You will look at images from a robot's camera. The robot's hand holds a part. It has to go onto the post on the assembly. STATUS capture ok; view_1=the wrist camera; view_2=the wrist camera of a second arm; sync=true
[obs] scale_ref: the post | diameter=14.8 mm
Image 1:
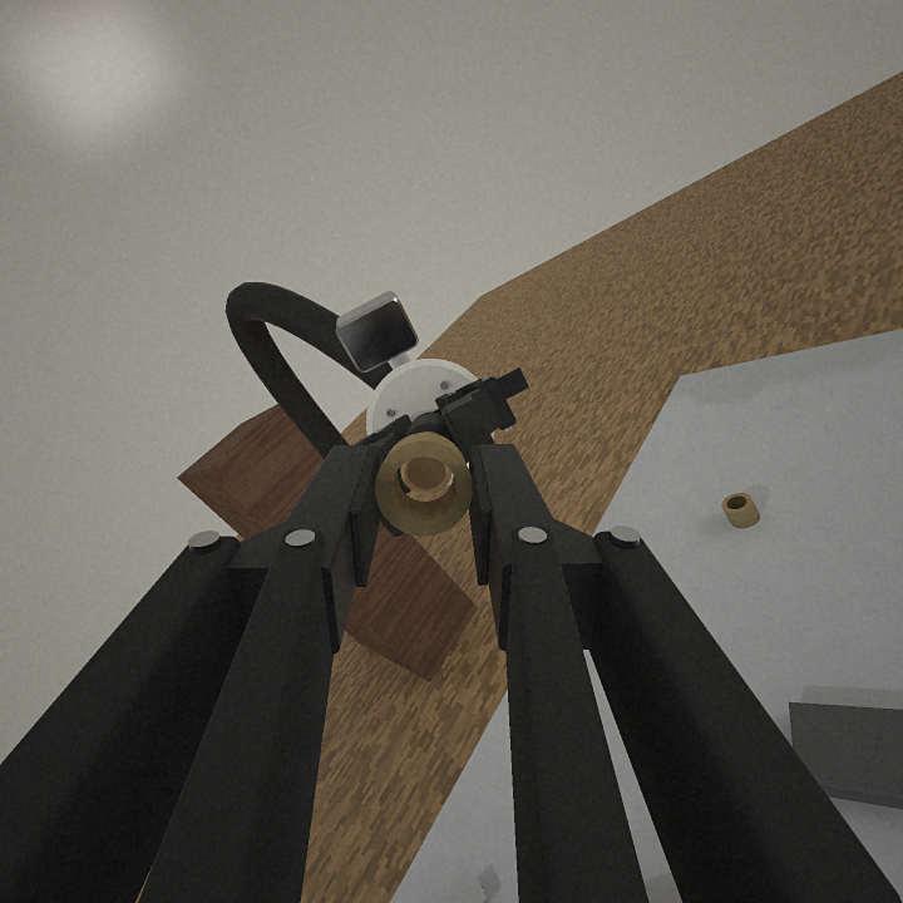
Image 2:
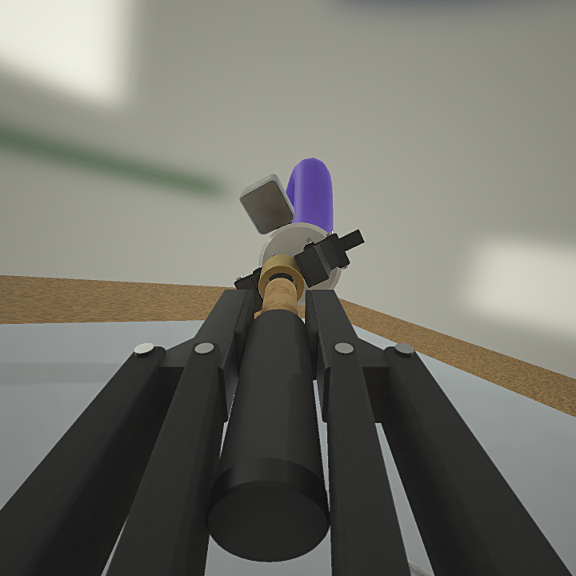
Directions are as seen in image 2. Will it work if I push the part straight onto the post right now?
Yes. It's lined up and straight, so slide it straight on.
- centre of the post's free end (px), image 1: (426, 470)
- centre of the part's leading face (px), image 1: (425, 474)
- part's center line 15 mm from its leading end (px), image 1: (424, 485)
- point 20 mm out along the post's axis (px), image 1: (424, 485)
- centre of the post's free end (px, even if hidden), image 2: (280, 290)
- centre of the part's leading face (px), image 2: (281, 287)
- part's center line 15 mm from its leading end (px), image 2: (281, 276)
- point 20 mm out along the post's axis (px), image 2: (281, 276)
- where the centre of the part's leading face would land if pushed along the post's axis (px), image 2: (281, 290)
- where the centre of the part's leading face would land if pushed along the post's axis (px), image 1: (425, 471)
